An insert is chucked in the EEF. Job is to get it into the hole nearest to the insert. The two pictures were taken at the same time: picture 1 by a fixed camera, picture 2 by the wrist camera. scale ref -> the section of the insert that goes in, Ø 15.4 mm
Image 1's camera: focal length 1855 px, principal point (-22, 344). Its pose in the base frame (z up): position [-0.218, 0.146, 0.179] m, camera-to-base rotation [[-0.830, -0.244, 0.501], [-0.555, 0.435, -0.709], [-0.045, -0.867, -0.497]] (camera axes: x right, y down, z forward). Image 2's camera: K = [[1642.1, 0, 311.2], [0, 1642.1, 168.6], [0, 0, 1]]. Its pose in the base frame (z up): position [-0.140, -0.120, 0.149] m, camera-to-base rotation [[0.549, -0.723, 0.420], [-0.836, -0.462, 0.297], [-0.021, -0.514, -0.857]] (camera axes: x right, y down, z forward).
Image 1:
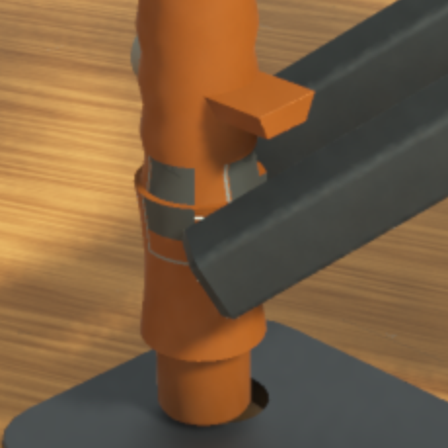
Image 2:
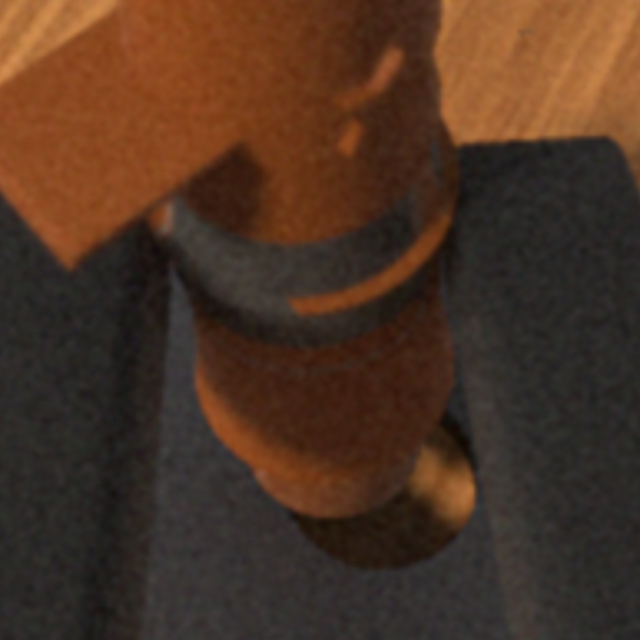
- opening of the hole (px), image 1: (218, 396)
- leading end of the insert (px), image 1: (204, 400)
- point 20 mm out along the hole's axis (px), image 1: (221, 291)
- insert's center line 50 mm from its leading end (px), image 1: (199, 127)
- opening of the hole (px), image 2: (379, 474)
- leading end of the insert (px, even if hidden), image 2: (333, 435)
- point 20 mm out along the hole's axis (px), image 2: (383, 380)
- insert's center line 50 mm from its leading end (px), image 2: (290, 98)
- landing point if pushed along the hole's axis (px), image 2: (334, 443)
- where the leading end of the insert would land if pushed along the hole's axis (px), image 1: (204, 409)

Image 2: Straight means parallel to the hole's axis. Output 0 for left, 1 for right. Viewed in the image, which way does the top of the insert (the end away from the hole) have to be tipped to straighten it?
1

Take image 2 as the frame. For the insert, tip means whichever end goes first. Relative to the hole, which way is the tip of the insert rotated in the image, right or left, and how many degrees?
Right, 2.5 degrees

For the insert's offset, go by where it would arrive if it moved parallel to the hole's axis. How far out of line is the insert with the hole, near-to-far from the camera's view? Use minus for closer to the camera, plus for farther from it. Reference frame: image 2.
+2.8 mm

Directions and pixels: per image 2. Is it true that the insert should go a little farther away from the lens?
No

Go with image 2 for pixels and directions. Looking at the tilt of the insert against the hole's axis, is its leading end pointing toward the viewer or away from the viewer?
toward
